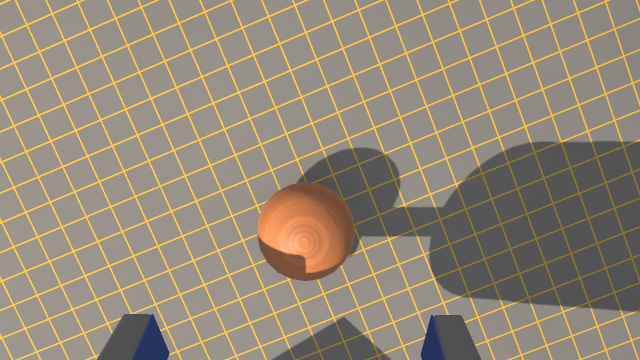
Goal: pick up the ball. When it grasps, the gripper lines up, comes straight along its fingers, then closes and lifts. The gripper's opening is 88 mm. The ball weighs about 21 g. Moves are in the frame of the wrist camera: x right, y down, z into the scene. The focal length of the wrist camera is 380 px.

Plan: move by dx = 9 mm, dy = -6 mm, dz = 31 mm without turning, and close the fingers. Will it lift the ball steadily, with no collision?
No

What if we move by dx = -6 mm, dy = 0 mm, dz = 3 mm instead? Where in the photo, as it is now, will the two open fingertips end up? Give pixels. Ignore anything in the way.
(146, 332) and (404, 333)

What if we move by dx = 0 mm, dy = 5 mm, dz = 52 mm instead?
(207, 299) and (394, 300)
